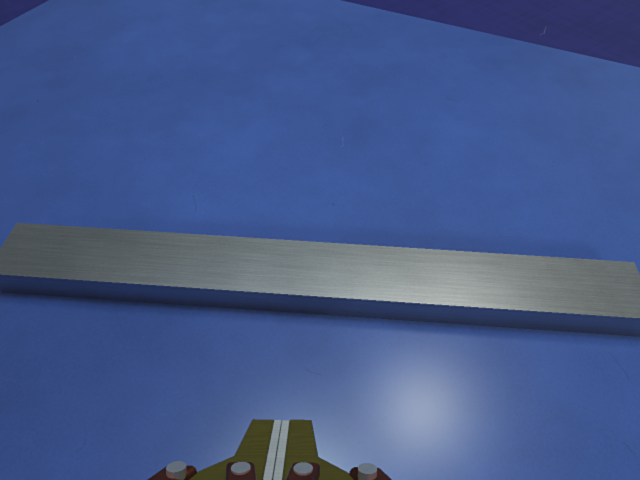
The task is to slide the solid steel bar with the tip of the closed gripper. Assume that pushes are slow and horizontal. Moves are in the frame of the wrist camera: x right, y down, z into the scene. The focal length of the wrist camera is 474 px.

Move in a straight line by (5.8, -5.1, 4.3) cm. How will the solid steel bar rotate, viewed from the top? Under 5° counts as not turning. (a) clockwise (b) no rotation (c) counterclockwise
c
